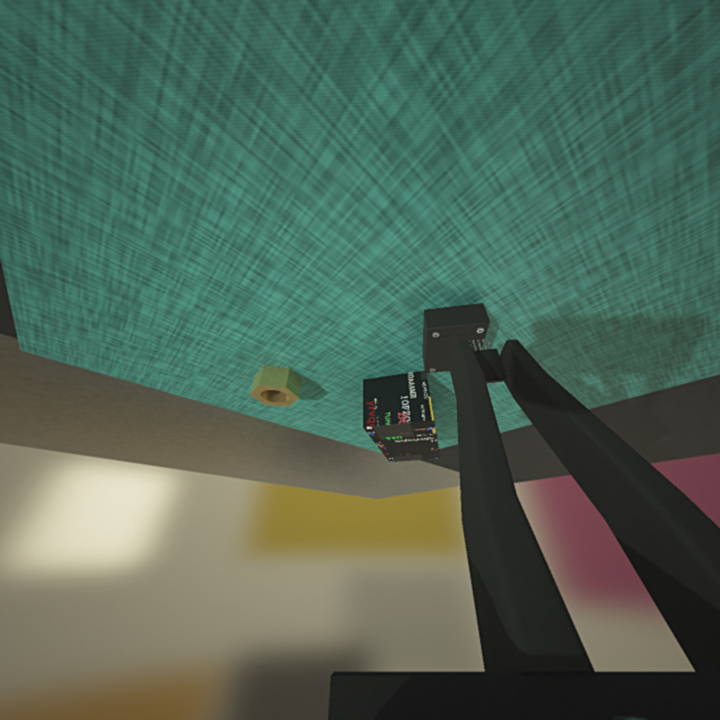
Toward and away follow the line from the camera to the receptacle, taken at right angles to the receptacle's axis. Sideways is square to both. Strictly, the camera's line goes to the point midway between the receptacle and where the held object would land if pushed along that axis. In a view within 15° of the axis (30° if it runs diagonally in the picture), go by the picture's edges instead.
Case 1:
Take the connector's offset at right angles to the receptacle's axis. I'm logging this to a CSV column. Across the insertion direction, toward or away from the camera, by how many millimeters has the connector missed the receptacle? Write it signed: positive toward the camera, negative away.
31.3
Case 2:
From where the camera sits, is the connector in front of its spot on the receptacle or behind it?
in front
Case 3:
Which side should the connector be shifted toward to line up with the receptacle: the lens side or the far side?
the far side
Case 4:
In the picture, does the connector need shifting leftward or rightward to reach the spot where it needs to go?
It needs shifting leftward.
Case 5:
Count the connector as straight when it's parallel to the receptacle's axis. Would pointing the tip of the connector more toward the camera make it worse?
Yes
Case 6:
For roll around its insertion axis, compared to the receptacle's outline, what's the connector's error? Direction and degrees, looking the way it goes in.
Clockwise 8.9°
